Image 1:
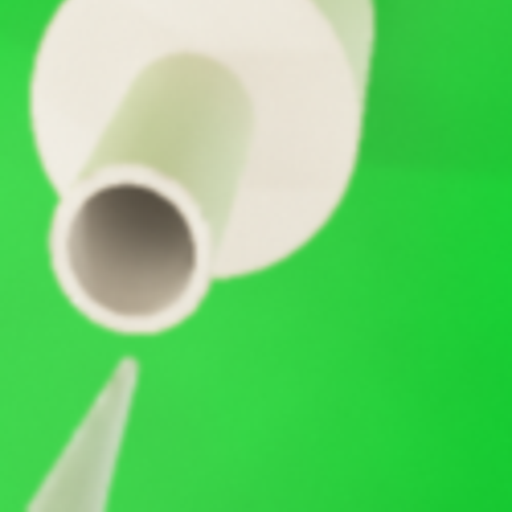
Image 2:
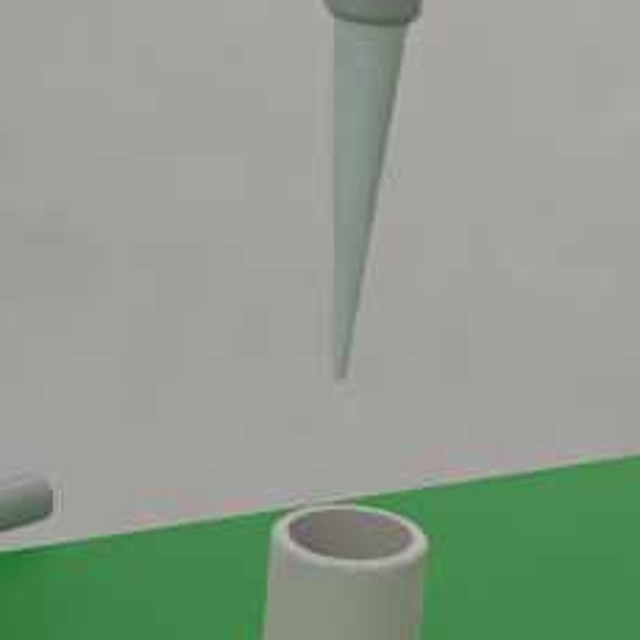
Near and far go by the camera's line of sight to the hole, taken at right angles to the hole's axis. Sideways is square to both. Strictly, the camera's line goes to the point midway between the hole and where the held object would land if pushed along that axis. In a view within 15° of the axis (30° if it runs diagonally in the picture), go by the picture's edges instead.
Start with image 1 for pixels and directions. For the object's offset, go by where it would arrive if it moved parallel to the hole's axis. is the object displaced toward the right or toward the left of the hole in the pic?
toward the right

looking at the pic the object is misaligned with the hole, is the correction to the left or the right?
to the left

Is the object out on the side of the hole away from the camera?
Yes
